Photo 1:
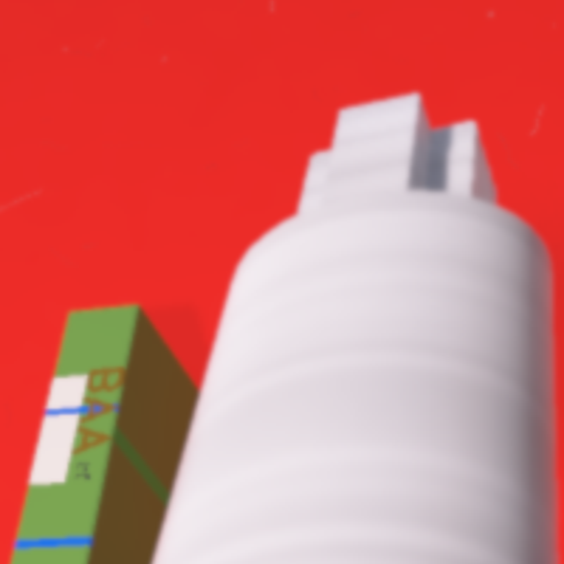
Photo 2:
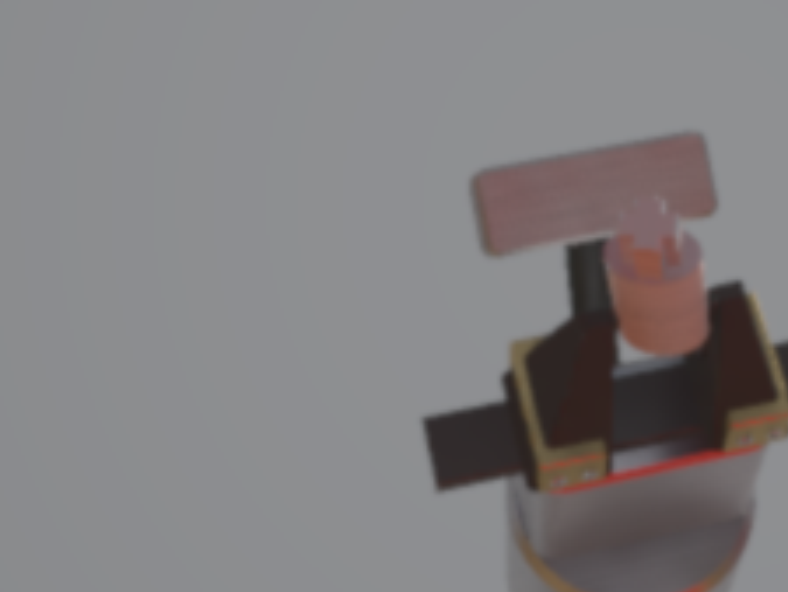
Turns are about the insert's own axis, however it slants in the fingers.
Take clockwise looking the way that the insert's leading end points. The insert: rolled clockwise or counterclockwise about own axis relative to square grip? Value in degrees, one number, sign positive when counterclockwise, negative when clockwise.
18.3

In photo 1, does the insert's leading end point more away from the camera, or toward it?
Away

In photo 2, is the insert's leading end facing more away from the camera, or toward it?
Toward

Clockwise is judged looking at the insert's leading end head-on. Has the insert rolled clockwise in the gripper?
Yes
